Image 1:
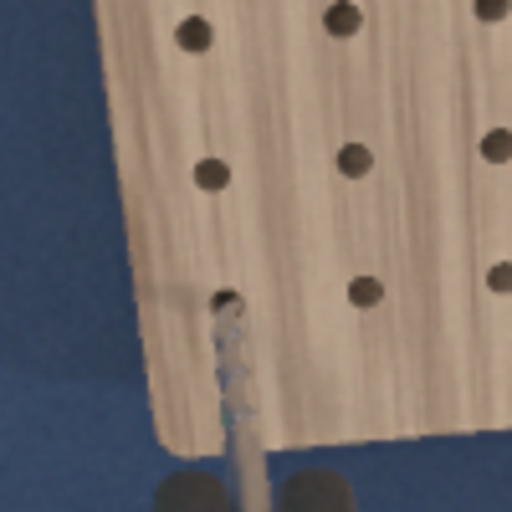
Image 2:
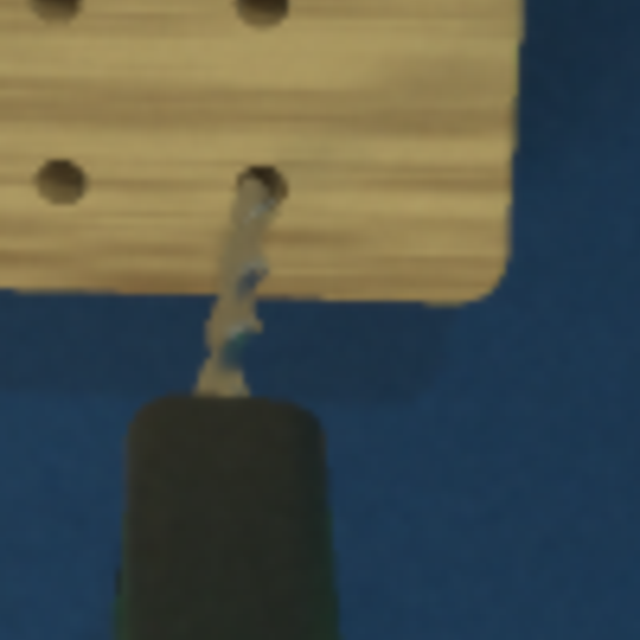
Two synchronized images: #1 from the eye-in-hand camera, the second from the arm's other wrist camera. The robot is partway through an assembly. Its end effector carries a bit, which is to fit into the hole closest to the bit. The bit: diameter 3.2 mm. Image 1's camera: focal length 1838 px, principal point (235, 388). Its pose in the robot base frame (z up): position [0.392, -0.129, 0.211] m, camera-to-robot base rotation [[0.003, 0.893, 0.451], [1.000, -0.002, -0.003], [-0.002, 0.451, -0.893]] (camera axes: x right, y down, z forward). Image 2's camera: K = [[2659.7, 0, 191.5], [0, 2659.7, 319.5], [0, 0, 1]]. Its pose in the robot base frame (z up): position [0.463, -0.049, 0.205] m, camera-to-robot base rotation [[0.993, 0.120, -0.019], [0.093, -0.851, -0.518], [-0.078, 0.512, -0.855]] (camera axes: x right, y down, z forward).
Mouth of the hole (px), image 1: (226, 305)
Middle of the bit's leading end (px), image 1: (227, 309)
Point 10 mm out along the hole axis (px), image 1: (226, 351)
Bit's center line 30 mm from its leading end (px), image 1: (243, 456)
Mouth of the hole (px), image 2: (261, 188)
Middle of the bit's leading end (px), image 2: (259, 195)
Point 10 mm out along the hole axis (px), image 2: (252, 264)
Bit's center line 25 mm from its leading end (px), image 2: (225, 383)
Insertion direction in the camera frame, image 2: [0.08, -0.51, 0.86]
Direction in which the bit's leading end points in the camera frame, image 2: [0.10, -0.47, 0.88]
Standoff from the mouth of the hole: 1.2 mm
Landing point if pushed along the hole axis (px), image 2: (260, 187)
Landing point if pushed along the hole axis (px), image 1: (227, 304)

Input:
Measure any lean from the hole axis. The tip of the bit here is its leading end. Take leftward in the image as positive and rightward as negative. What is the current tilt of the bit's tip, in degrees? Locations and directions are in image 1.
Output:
2.8°

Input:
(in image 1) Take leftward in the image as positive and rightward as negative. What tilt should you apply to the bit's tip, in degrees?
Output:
-2.8°

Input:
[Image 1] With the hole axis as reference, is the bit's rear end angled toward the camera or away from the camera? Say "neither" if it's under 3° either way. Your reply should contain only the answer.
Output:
neither

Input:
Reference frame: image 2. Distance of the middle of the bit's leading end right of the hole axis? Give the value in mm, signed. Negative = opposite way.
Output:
-0.1
